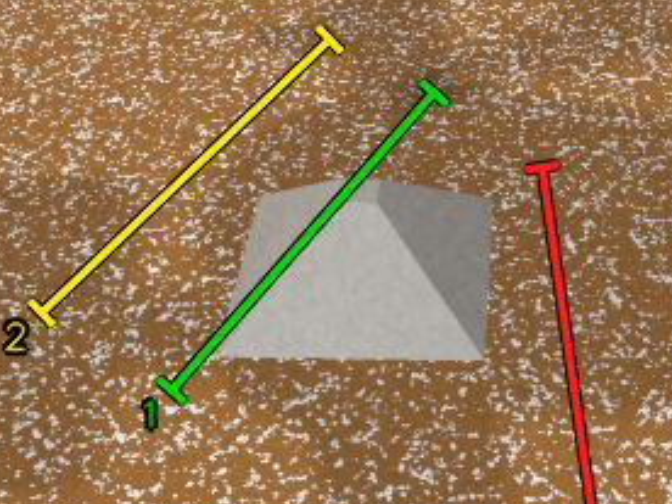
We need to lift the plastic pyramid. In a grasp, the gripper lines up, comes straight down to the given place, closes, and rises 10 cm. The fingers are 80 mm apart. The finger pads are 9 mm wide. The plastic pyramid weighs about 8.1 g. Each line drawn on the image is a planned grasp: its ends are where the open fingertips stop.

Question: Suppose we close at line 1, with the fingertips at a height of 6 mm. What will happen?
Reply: It slips out of the fingers as they lift.
